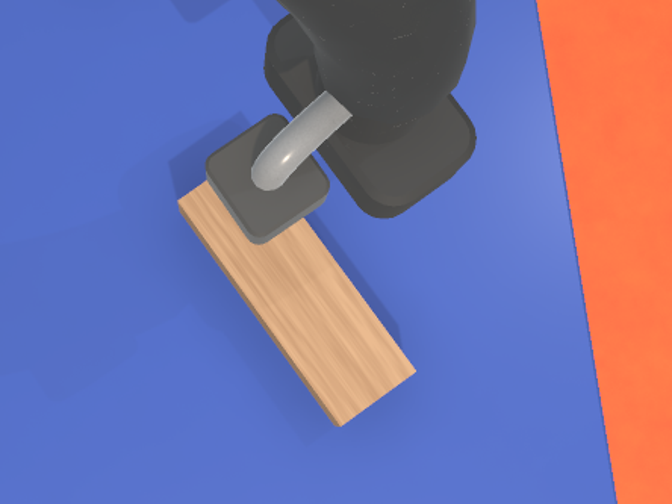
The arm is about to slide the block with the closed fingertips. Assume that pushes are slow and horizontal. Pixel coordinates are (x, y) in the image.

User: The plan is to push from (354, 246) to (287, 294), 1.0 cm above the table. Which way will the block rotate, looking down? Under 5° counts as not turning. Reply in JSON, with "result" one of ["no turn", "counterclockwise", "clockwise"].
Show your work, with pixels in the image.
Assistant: In the image, it goes mostly left.
The center of mass is at (294, 289).
The push's line passes through the center of mass.
Pushing left, through the center of mass, slides it with almost no turn.
Answer: {"result": "no turn"}
